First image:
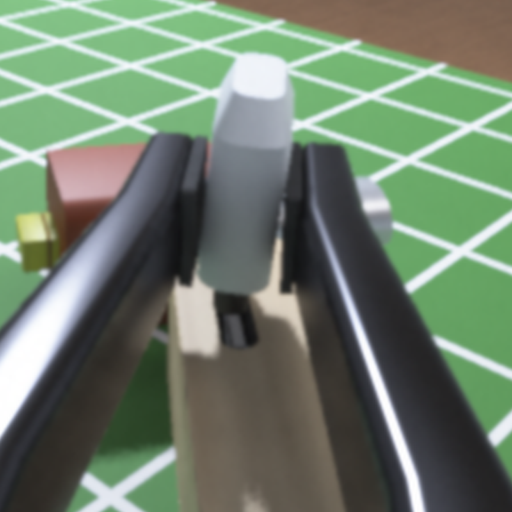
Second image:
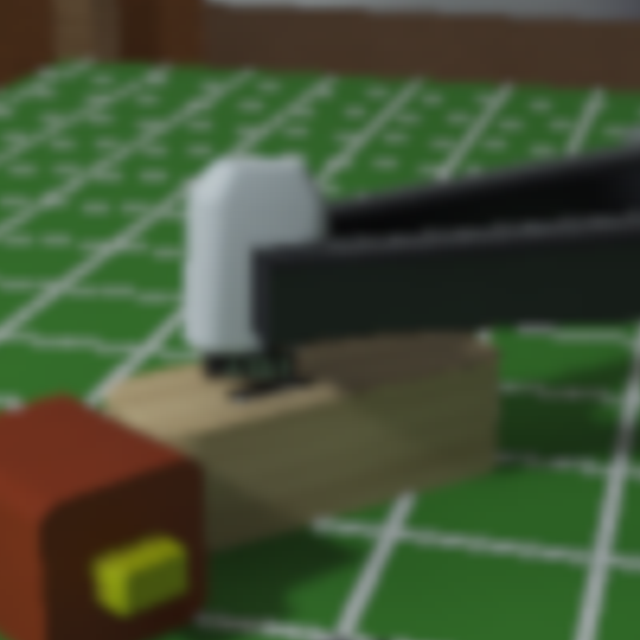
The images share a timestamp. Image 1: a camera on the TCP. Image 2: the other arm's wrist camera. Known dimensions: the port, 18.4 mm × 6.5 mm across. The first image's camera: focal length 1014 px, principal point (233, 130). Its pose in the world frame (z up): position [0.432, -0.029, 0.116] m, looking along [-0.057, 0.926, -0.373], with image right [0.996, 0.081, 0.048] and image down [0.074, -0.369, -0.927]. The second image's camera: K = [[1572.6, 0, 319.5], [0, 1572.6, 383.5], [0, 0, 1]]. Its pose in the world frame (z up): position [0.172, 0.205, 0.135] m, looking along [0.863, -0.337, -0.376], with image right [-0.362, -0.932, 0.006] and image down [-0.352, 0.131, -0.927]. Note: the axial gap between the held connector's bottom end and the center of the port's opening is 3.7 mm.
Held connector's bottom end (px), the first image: (232, 283)
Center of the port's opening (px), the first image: (234, 317)
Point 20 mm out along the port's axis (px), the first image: (240, 209)
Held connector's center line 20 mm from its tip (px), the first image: (245, 182)
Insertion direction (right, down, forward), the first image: [-0.05, 0.93, 0.37]
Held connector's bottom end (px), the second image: (248, 375)
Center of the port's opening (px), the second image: (270, 389)
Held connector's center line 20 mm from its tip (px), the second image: (255, 268)
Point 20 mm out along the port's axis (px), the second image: (269, 286)
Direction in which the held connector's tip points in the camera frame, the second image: [-0.07, 0.96, 0.28]
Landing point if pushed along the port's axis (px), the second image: (248, 394)
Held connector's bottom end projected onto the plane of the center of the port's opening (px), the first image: (231, 302)
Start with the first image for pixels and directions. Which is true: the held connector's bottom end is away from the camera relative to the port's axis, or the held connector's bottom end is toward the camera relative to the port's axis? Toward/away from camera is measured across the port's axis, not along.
Away
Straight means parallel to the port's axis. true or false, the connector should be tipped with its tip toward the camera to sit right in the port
true
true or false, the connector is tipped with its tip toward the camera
false
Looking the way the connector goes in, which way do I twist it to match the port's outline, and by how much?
Counterclockwise, 10°
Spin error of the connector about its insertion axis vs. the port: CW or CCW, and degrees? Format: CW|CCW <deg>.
CW 10
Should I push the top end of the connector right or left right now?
Left
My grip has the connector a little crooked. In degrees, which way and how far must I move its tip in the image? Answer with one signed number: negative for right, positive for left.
-4°
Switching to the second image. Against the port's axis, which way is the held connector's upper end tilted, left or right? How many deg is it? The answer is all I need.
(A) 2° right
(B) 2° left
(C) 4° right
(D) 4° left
C
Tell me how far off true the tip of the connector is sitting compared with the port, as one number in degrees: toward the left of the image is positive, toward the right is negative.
4°
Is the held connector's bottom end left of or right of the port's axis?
Left
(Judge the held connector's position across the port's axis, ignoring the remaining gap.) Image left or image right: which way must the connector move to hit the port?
Image right
